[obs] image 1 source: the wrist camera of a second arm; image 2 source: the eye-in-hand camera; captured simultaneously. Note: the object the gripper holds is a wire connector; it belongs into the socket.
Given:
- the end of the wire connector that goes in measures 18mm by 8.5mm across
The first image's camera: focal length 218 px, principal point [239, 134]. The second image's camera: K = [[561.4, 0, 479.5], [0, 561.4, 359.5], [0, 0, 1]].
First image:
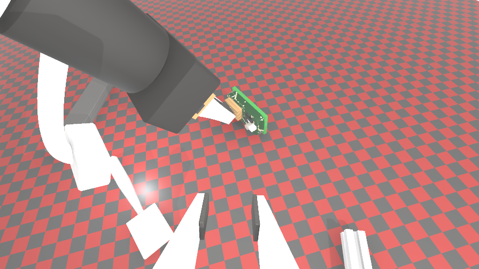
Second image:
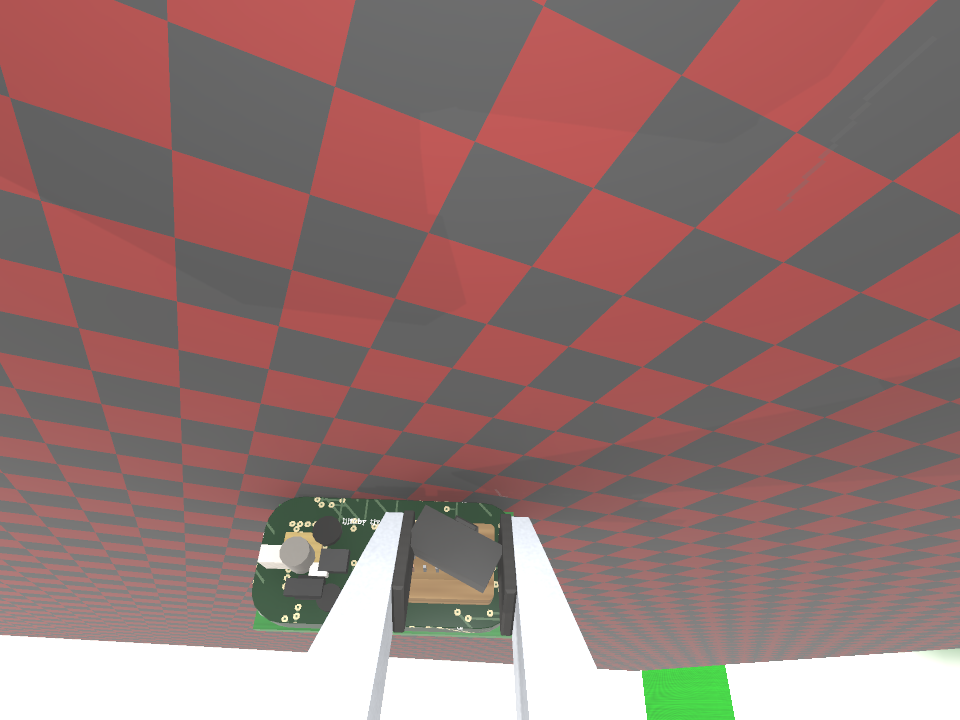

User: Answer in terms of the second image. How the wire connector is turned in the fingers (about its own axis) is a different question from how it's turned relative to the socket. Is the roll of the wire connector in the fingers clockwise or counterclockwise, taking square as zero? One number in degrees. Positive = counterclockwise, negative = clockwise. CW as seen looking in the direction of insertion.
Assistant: -26.1
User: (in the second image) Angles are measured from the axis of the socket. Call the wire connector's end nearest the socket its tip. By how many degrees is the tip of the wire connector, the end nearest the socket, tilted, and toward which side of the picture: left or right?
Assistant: 2.8° to the right
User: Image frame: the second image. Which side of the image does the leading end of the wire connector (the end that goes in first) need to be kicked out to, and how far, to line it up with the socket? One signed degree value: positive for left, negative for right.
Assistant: 2.8°
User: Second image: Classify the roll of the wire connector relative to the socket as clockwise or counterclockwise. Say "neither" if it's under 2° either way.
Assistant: clockwise
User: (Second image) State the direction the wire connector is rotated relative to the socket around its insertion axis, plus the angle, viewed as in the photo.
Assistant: clockwise, 26.2°
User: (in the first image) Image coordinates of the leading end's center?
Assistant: [228, 108]
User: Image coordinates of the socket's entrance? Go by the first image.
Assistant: [231, 110]
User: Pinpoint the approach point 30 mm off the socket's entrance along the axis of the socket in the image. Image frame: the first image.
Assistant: [210, 121]
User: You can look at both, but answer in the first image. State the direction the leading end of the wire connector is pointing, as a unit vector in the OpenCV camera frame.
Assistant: [0.79, -0.49, 0.37]
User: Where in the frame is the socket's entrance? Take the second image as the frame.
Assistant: [437, 559]
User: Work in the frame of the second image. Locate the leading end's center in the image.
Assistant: [457, 557]
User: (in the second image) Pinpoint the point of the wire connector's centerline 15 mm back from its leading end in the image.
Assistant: [454, 544]
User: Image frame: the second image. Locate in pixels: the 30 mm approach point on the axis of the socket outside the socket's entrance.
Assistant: [434, 523]
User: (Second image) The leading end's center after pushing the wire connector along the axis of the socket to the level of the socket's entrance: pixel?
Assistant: [457, 558]
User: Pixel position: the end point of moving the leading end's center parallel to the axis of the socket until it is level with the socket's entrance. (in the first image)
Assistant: [229, 108]
